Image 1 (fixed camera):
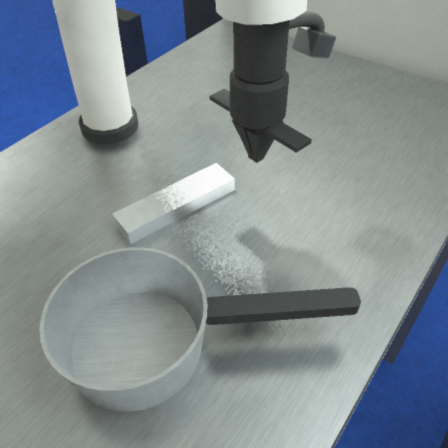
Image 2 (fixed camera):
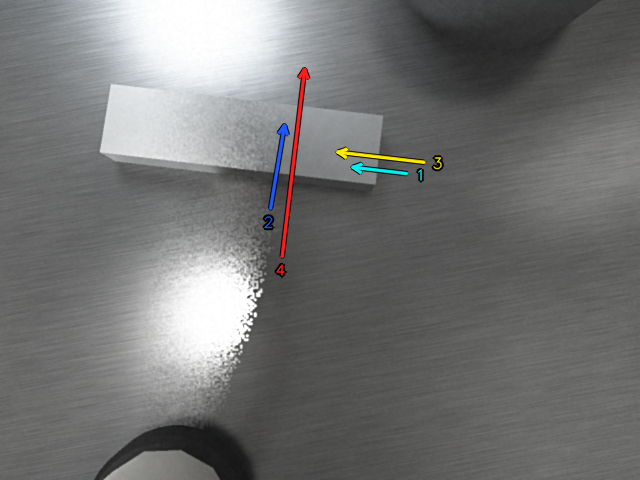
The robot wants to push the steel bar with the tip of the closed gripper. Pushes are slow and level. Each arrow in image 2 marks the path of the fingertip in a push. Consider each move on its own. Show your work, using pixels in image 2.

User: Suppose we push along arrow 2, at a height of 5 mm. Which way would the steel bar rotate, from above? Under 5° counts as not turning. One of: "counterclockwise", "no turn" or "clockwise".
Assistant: Center of mass: [244, 139]
Path: [270, 208] to [284, 125]
Looking along the push, its line passes 21 mm right of the center of mass.
Pushing on the right turns it counterclockwise.
Answer: counterclockwise

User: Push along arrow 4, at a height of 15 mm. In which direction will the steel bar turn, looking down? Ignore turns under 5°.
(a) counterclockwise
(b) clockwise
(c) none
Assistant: Center of mass: [244, 139]
Path: [282, 256] to [304, 69]
Looking along the push, its line passes 31 mm right of the center of mass.
Pushing on the right turns it counterclockwise.
Answer: a
